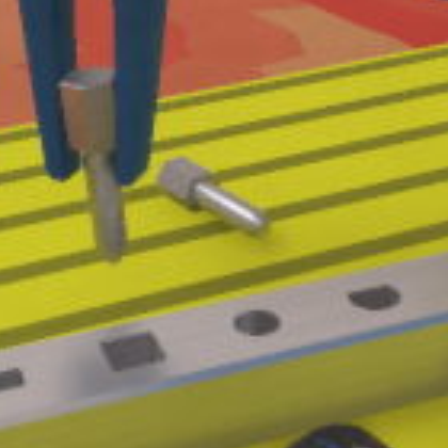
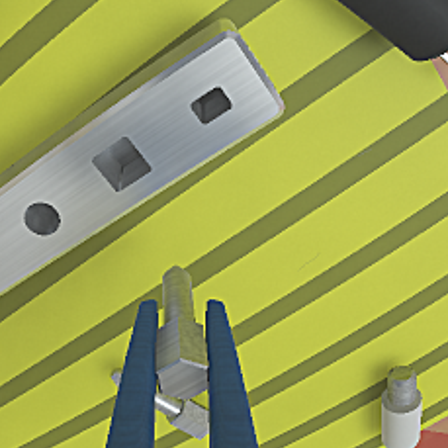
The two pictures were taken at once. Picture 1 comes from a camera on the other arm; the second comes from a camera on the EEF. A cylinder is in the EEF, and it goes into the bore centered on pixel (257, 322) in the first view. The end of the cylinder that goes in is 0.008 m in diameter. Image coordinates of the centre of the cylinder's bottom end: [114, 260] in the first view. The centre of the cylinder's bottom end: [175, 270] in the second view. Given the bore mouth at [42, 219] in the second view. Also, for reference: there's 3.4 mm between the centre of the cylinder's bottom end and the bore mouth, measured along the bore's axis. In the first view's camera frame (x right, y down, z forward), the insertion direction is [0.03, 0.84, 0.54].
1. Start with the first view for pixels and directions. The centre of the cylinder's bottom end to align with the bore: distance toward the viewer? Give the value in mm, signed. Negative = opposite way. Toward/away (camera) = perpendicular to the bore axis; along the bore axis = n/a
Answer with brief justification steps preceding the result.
The first view: leading end at [114, 260], bore at [257, 322]
The second view: leading end at [175, 270], bore at [42, 219]
Let g be the gap along the axis, d the offset away from the first view's camera, and s the offset to the right in the first view
s ≈ -31.5 mm
In the first view it looks 14.9 mm out along the axis: 0.85 g + 0.53 d + 0.04 s = 14.9
In the second view it looks 39.9 mm across the axis (right is positive): 0.7 d - 0.72 s = 39.9
Solving: g = 3.7 mm, d = 24.6 mm
So: 24.6
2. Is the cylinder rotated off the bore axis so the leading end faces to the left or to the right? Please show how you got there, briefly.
Leading end at [114, 260]
30 mm back along its center line: [97, 141]
If it were straight, that would be at [104, 141]
The difference has a component of 6.2 px to the left
At about 4.55 px/mm, that's 6.2 / 4.55 = 1.4 mm
Its back end leans asin(1.4 / 30) = 3° that way, so its leading end points to the right
So: Right
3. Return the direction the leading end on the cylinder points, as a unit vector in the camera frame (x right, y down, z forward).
[0.08, 0.85, 0.53]
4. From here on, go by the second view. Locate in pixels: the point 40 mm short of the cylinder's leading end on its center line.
[182, 366]
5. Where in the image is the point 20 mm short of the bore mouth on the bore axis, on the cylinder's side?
[25, 257]
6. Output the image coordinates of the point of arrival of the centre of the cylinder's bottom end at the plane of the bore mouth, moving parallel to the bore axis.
[175, 264]
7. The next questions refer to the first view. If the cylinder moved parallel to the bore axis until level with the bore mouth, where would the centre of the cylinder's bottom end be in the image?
[115, 273]
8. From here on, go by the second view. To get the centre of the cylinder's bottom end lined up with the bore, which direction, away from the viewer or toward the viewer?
Toward
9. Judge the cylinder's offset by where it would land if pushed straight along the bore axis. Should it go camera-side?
Yes.
